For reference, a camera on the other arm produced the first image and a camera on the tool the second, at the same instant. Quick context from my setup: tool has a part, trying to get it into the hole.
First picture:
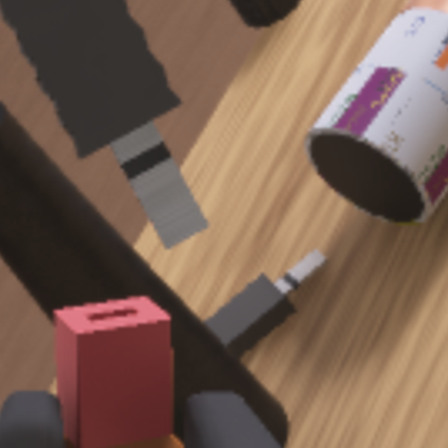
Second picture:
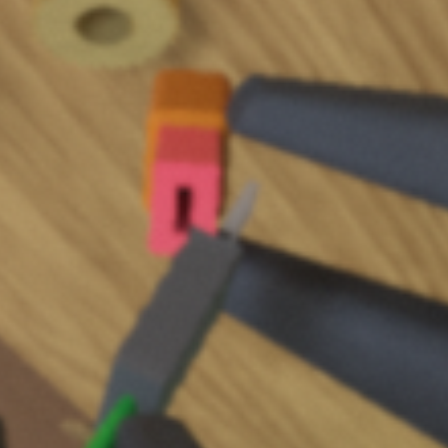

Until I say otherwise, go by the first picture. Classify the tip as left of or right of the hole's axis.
right
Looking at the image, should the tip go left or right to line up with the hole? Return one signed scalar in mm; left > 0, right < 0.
9
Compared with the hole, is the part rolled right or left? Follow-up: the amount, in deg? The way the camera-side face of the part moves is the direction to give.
14° left
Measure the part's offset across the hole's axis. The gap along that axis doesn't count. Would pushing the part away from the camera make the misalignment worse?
No
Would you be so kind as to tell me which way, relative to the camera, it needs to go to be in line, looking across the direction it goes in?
Away from the camera
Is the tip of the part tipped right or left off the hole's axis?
right
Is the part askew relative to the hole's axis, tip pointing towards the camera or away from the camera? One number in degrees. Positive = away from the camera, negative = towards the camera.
-10
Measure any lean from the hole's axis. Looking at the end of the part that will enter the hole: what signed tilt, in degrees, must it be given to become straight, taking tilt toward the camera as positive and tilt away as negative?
-10°
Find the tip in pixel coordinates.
[187, 237]
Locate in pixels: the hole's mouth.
[112, 314]
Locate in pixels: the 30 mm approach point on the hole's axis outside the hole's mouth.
[107, 59]
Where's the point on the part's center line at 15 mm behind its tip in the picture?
[122, 118]
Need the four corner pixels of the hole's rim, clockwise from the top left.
[84, 315], [133, 307], [140, 313], [91, 321]
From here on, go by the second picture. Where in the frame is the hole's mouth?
[183, 210]
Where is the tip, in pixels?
[250, 197]
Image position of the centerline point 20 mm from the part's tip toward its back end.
[180, 316]
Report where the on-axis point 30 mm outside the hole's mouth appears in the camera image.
[175, 314]
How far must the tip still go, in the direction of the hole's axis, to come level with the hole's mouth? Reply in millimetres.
11 mm
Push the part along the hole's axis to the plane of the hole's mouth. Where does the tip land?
[248, 166]
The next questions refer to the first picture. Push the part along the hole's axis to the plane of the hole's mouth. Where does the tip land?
[188, 328]
